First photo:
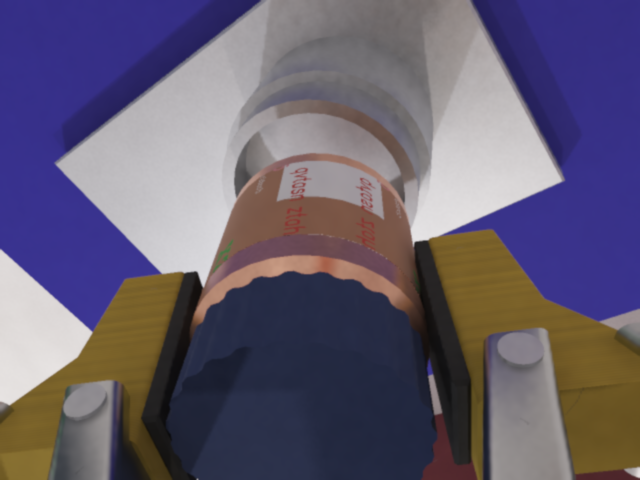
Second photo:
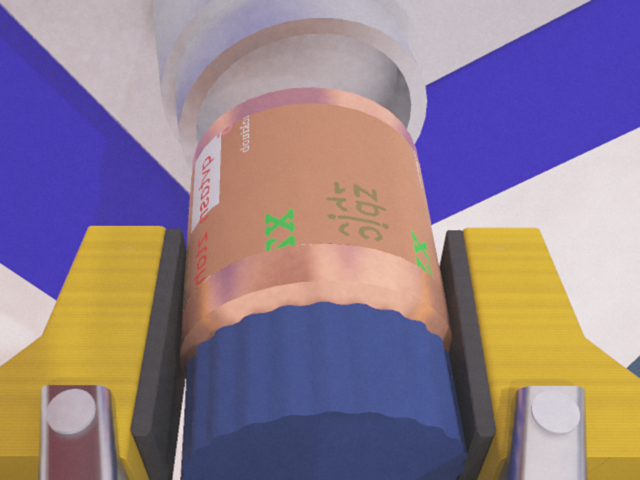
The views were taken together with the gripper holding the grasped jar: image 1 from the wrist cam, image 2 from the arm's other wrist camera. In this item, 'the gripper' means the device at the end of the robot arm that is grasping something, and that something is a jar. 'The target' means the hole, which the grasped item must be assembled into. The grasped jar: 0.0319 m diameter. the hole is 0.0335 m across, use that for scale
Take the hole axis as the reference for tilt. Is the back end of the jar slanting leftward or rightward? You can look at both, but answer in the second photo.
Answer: It slants leftward.

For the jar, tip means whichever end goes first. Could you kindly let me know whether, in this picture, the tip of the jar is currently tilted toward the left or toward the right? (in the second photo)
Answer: The tip is tilted toward the right.

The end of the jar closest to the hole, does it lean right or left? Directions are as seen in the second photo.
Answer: It leans right.

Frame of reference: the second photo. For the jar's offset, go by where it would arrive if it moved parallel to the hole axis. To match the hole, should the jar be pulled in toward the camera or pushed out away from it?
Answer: Pushed out

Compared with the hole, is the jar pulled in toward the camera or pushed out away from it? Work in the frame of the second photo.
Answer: Pulled in

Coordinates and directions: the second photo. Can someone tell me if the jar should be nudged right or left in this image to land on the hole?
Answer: It should be nudged right.

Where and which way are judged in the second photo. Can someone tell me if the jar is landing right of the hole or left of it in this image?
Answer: It's landing left of it.

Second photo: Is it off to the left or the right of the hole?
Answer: left
